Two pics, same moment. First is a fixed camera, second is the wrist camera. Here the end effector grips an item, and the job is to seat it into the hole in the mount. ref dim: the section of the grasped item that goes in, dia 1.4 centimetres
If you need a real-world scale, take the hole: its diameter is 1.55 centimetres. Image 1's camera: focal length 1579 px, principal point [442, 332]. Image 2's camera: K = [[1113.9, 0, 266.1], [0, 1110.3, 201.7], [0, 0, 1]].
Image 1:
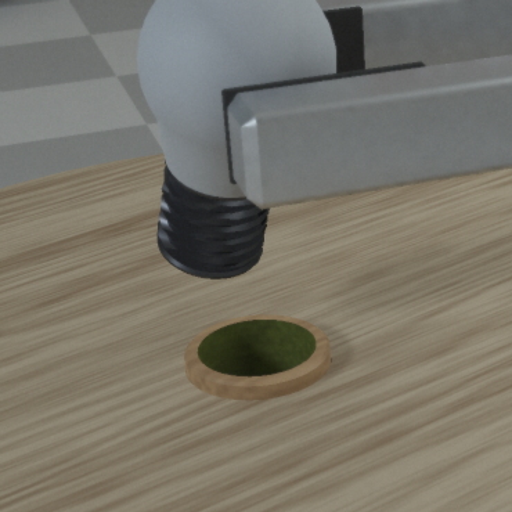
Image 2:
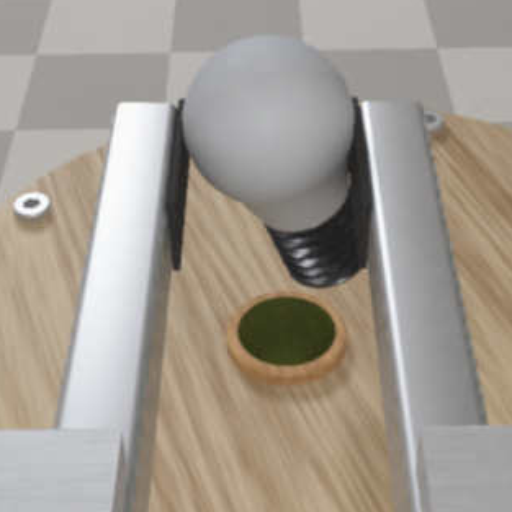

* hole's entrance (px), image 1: [257, 347]
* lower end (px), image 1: [209, 246]
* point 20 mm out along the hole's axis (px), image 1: [244, 206]
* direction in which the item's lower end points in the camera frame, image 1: [-0.21, 0.71, 0.67]
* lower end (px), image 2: [329, 254]
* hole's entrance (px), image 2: [286, 330]
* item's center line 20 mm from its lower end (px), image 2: [288, 166]
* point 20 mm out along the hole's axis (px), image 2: [287, 232]
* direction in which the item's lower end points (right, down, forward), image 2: [0.32, 0.65, 0.68]
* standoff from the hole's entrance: 12.4 mm
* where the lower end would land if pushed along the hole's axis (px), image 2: [327, 313]
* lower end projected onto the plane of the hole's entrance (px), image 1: [217, 330]

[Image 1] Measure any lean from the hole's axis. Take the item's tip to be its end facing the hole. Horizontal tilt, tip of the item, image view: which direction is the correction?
Right

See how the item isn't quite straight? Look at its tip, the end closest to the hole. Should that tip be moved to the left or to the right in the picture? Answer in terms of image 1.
Right

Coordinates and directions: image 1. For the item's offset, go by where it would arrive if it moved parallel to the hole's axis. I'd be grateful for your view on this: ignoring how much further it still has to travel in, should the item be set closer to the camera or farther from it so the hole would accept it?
closer

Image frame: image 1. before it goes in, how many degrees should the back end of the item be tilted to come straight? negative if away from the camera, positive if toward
-17°

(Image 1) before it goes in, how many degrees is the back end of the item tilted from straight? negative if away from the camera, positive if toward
+17°

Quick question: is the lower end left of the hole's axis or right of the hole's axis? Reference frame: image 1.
left

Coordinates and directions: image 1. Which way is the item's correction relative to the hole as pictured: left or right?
Right

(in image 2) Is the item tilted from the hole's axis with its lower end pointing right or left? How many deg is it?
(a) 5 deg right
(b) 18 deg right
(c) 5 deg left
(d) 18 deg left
b
